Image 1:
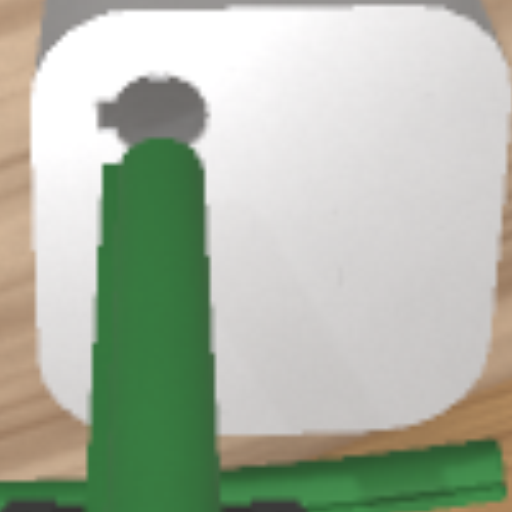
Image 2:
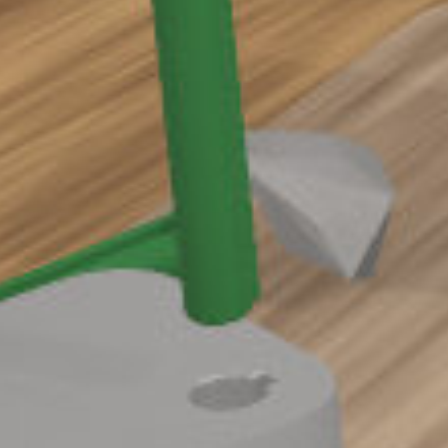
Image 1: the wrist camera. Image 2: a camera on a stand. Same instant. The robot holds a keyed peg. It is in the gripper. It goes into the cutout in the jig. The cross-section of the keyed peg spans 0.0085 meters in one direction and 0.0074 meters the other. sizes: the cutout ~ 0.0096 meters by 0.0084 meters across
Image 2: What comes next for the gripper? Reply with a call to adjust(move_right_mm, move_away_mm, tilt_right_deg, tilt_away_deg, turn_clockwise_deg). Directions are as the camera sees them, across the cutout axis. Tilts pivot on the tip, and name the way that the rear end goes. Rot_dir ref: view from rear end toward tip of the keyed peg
adjust(0.2, -0.1, 0, 0, 0)
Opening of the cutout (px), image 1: (159, 116)
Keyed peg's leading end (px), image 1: (160, 171)
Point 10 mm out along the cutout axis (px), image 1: (159, 172)
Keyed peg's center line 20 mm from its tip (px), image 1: (161, 302)
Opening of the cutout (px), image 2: (228, 391)
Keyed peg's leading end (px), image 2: (218, 312)
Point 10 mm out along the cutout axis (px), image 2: (220, 308)
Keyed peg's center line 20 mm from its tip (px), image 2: (201, 143)
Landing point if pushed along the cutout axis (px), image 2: (227, 391)
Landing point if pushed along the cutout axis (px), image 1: (160, 118)
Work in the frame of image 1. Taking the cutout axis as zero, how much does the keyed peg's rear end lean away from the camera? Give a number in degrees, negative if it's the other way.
0
